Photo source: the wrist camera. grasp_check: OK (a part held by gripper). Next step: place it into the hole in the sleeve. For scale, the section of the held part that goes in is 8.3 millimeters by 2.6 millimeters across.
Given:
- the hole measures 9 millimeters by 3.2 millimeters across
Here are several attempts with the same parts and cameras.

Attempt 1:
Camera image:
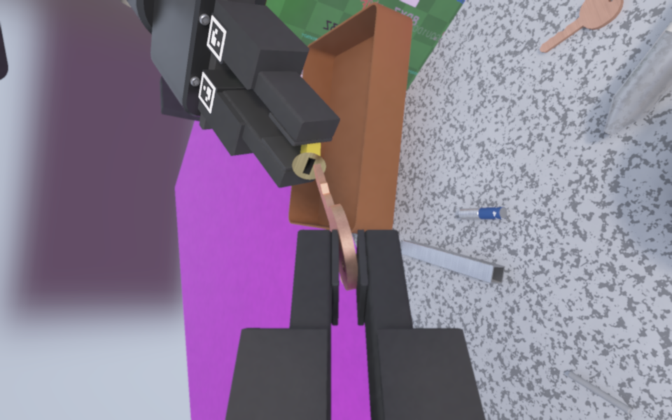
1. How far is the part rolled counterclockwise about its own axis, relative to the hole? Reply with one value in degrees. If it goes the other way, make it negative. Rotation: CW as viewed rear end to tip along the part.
23.9

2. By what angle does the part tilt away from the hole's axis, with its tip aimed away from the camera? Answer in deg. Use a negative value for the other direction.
3.4

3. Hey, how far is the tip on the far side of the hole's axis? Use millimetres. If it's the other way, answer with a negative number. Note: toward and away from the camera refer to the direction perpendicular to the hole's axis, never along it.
-2

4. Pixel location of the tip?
[316, 167]

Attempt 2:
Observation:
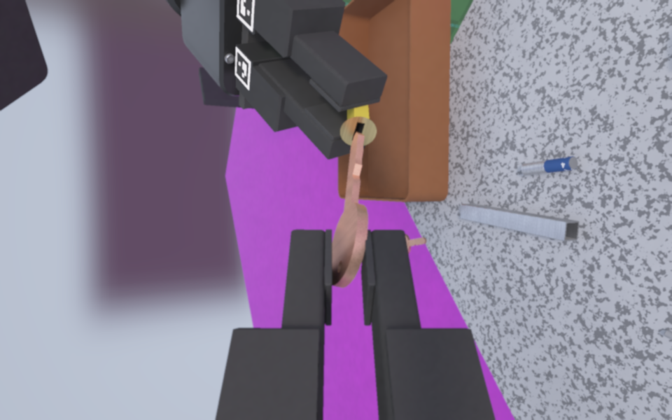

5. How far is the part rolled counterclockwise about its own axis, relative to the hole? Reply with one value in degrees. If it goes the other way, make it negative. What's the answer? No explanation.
-7.5

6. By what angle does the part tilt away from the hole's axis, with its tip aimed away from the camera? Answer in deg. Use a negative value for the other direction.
-13.1

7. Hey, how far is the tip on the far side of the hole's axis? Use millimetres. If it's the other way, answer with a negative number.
0

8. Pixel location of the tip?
[358, 134]

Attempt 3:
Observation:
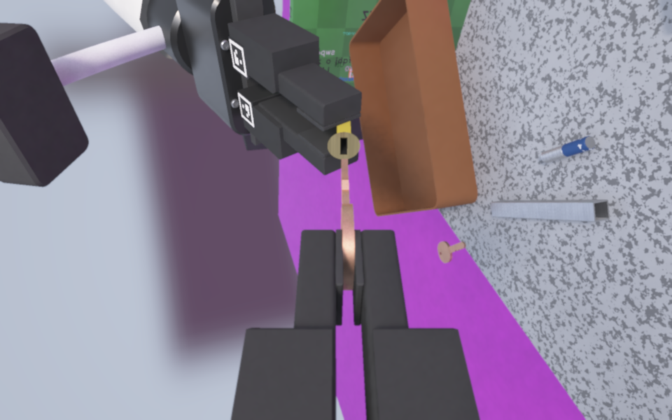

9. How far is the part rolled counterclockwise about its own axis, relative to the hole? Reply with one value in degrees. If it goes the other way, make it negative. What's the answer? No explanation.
0.0

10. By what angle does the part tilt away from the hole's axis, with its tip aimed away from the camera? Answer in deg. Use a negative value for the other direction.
0.0

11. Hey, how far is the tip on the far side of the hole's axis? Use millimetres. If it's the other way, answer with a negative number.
0

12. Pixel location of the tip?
[344, 162]

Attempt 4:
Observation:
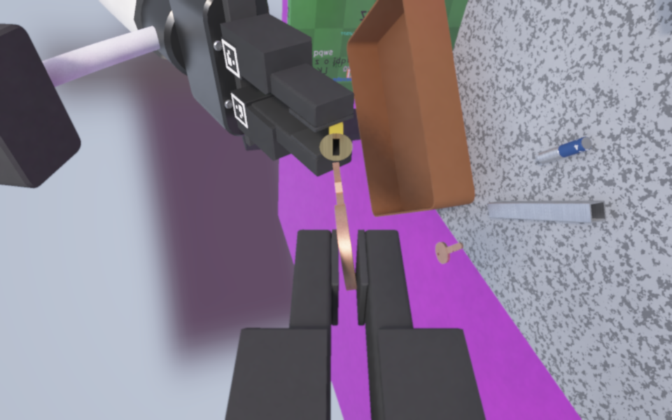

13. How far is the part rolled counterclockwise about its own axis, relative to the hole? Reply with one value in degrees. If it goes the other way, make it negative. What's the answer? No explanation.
7.6

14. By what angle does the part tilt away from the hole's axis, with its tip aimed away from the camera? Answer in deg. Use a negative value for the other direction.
2.2

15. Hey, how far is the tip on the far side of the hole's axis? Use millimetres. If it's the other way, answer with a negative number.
2

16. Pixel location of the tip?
[336, 165]

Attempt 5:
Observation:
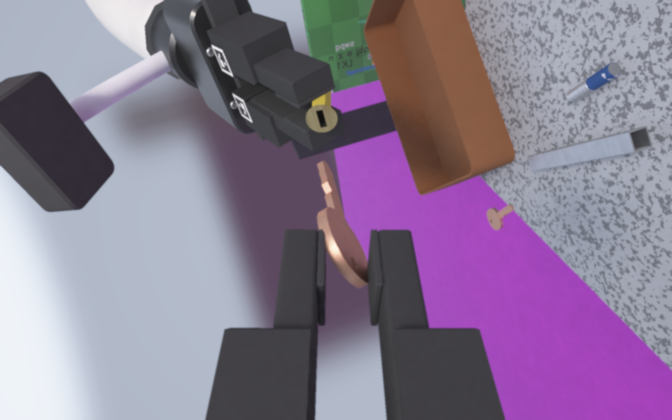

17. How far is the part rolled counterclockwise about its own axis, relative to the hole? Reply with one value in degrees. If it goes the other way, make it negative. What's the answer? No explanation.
18.3

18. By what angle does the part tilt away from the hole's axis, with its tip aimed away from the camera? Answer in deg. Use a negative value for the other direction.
1.2

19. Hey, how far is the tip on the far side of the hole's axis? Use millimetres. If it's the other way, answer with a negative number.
6

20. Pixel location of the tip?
[323, 164]

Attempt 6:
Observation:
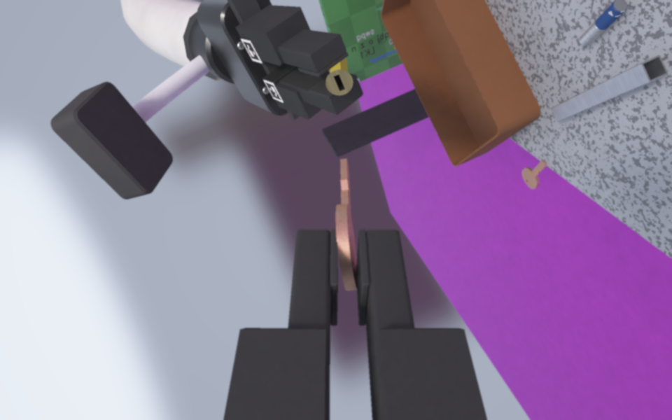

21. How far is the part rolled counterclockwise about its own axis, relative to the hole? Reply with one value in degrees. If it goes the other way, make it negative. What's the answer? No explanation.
-13.2

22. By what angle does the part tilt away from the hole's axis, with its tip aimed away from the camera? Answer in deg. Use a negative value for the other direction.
-0.1

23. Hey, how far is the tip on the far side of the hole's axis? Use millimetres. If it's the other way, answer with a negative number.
4

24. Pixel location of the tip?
[344, 162]

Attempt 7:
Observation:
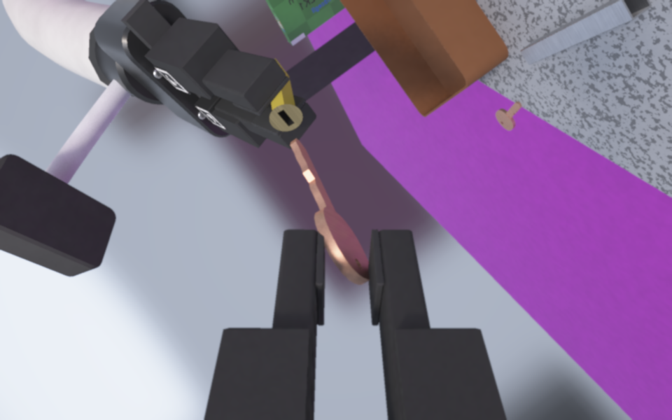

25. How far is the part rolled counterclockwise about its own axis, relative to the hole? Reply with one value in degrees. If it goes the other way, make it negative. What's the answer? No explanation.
2.2

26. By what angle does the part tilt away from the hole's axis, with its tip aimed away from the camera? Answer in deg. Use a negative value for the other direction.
-10.0

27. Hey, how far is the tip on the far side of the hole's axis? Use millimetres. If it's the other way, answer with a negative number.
-6

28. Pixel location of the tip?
[295, 141]

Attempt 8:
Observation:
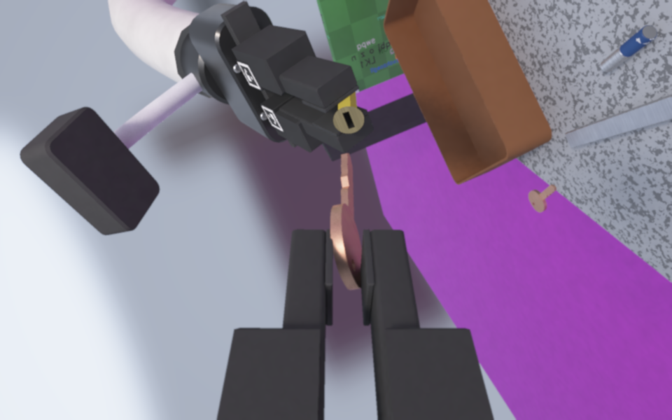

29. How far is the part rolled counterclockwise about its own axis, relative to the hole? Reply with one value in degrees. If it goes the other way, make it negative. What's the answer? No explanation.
-3.3

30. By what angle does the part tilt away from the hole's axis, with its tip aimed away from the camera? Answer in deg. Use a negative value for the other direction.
-3.3

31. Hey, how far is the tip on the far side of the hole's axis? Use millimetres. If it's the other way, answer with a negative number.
0

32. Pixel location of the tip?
[346, 156]
